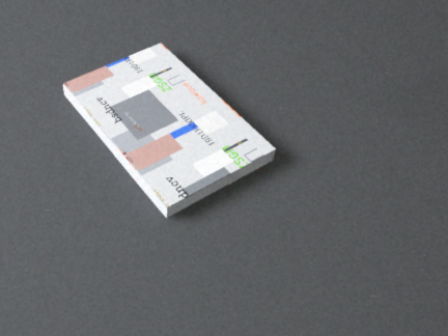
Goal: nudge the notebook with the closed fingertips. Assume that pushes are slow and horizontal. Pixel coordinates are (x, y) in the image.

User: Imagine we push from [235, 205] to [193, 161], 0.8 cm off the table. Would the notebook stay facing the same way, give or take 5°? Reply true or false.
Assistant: true
